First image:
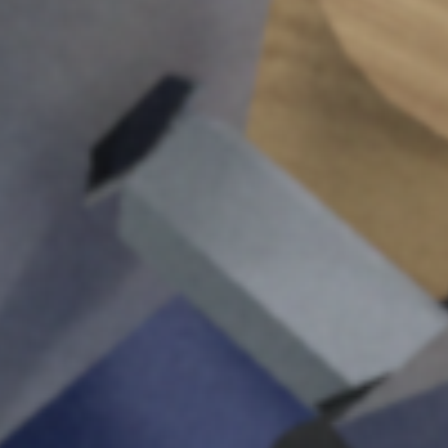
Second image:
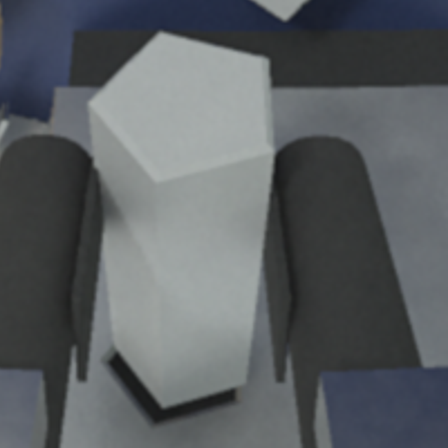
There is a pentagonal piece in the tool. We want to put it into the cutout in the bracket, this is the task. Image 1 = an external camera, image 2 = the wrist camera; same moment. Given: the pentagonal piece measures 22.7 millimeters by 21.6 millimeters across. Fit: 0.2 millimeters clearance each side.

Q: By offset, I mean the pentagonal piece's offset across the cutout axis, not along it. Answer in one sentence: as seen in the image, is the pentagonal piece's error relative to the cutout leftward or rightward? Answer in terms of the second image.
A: Its error is rightward.
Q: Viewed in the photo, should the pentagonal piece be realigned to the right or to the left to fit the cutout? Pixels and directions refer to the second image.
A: Left
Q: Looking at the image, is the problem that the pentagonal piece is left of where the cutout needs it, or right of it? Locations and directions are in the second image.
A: It's right of it.
